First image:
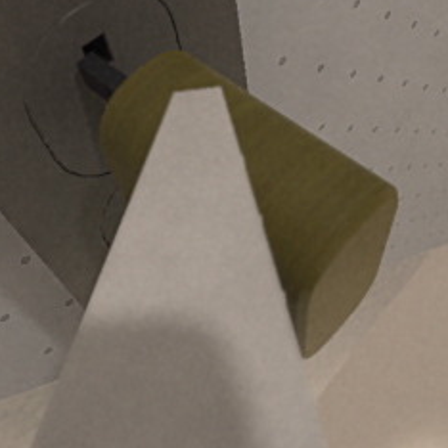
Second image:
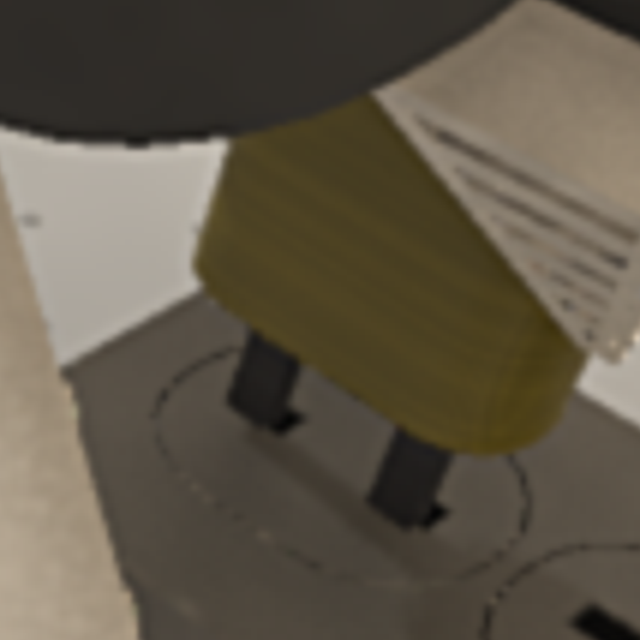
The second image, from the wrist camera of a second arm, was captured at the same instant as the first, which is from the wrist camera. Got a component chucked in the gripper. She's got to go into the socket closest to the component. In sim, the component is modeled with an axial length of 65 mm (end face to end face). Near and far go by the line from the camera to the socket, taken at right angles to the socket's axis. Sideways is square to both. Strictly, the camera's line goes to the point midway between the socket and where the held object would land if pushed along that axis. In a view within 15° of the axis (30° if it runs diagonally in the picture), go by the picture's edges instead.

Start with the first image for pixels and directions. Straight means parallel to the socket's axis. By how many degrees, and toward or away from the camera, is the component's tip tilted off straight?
4 degrees, toward the camera.
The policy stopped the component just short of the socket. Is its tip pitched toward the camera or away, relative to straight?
Its tip is pitched toward the camera.
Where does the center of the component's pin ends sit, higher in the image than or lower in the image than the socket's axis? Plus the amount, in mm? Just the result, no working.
4 mm lower
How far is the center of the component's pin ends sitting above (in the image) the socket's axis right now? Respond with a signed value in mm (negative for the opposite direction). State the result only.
-4
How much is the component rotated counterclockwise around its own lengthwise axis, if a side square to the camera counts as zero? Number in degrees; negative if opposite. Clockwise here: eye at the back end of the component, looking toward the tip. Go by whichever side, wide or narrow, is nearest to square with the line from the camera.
-21
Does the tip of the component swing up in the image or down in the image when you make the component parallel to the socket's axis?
Up
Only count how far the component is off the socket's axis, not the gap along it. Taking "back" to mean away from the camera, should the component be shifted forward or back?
back
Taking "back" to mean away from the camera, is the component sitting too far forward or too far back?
too far forward
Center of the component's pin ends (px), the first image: [102, 103]
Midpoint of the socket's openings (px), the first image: [114, 92]
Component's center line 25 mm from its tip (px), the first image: [184, 165]
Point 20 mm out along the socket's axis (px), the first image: [169, 143]
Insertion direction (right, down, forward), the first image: [-0.63, -0.62, 0.47]
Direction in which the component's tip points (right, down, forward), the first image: [-0.71, -0.57, 0.41]
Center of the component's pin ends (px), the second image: [321, 463]
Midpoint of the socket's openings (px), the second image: [340, 457]
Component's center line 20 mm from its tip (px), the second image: [374, 327]
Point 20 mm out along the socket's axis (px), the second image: [376, 324]
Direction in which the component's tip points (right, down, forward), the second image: [-0.18, 0.75, 0.64]
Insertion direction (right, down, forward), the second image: [-0.07, 0.72, 0.69]
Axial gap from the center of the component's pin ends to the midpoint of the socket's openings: 1 mm
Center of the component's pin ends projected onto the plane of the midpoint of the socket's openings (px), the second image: [320, 469]
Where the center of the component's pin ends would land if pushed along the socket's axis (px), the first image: [100, 101]
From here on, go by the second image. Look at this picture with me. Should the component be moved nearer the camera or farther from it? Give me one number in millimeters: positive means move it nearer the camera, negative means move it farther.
-3 mm
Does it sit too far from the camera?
No.
